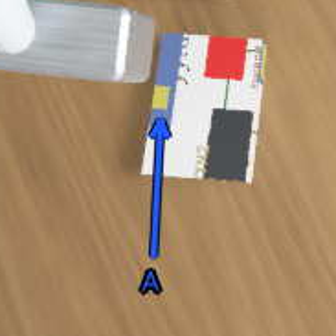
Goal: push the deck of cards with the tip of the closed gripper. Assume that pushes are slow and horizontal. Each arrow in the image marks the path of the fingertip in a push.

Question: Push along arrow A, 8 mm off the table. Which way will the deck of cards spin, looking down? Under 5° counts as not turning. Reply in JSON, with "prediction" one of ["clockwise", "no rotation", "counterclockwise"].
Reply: {"prediction": "clockwise"}
